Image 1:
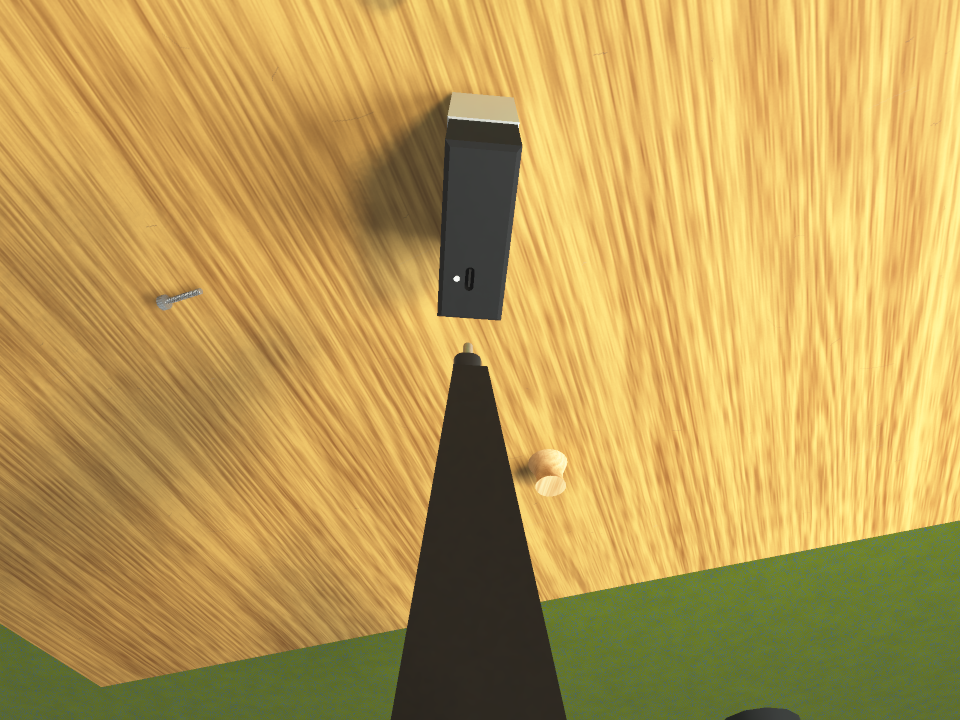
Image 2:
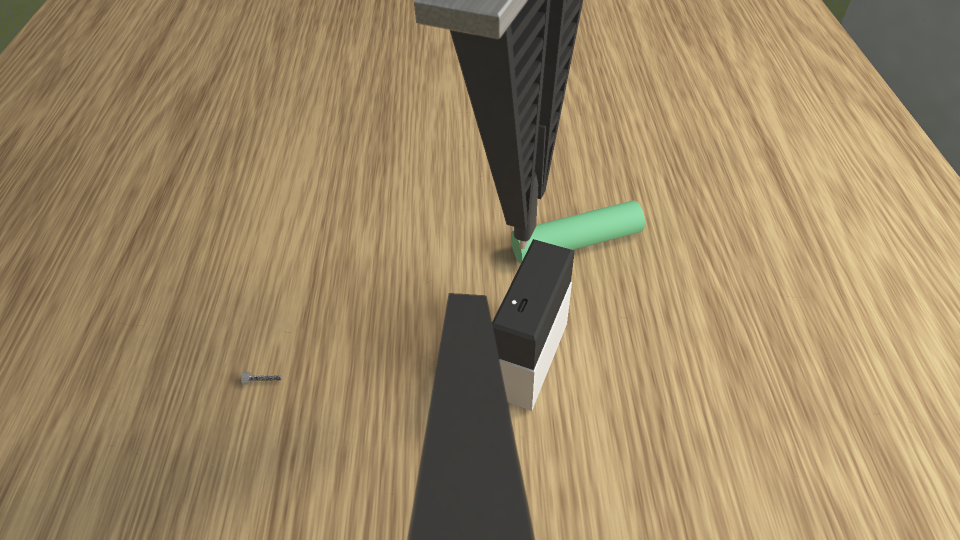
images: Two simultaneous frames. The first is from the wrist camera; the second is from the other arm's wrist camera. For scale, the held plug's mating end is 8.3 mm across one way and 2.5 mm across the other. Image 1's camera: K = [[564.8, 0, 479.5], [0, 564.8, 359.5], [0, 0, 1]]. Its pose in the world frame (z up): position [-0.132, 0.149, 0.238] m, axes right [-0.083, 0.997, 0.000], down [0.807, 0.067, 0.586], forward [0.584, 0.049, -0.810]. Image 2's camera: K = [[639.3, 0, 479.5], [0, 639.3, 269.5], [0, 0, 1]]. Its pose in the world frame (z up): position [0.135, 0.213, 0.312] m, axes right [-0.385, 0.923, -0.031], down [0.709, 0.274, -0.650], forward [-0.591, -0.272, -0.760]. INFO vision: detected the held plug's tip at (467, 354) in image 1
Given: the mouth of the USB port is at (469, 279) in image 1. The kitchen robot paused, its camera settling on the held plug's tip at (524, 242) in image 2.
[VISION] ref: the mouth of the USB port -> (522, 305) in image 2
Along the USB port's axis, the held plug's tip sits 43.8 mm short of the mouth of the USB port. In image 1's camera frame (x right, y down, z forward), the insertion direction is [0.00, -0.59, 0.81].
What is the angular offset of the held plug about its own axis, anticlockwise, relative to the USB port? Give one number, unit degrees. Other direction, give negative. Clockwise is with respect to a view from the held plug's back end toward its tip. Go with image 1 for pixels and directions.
0
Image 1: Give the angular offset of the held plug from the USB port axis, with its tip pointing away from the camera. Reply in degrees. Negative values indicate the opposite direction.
0
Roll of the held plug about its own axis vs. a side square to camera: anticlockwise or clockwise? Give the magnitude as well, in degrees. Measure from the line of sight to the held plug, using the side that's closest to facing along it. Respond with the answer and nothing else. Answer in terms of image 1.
clockwise, 2 degrees
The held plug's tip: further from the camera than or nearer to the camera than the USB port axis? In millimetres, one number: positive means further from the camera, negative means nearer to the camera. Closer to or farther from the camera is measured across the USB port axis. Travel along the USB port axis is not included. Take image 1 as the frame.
0
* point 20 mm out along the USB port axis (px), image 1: (468, 309)
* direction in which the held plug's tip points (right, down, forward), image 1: [0.00, -0.59, 0.81]
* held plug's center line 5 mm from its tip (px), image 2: (524, 234)
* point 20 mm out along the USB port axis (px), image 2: (523, 278)
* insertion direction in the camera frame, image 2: [0.03, 0.65, 0.76]
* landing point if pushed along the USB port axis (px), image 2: (522, 305)
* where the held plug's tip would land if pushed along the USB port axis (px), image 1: (469, 279)
